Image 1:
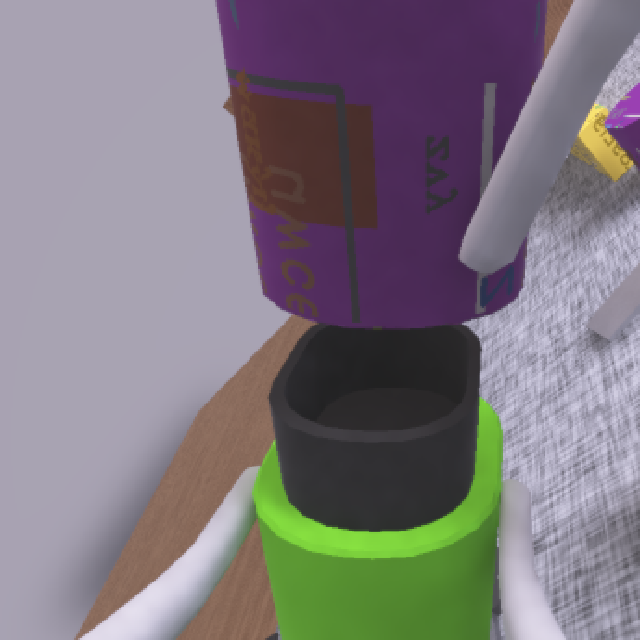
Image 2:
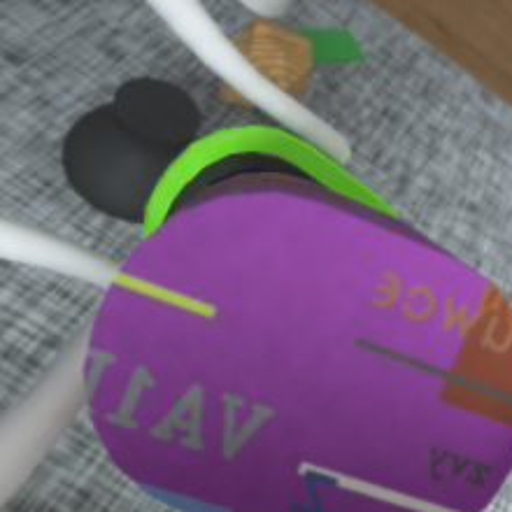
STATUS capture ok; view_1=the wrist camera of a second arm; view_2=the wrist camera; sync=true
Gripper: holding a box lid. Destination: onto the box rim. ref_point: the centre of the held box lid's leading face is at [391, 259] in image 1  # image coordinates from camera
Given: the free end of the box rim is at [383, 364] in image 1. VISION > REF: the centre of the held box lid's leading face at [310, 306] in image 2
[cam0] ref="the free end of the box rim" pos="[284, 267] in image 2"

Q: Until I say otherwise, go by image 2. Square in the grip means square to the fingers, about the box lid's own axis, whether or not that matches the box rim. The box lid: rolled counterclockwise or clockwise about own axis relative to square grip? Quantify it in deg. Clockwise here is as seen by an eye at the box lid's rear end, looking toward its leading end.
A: clockwise, 20 deg
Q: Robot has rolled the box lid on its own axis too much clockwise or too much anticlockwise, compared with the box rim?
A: anticlockwise
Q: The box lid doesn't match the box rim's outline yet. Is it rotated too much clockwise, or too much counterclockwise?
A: It's rotated too much counterclockwise.
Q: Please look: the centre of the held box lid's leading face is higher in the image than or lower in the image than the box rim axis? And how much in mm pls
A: lower, 3.0 mm
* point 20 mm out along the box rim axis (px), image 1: [376, 195]
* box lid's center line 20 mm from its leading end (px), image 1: [384, 64]
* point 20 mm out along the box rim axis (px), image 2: [288, 297]
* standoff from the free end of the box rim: 11.8 mm
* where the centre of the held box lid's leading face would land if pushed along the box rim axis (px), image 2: [305, 288]
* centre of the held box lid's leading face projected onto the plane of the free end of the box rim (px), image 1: [394, 350]
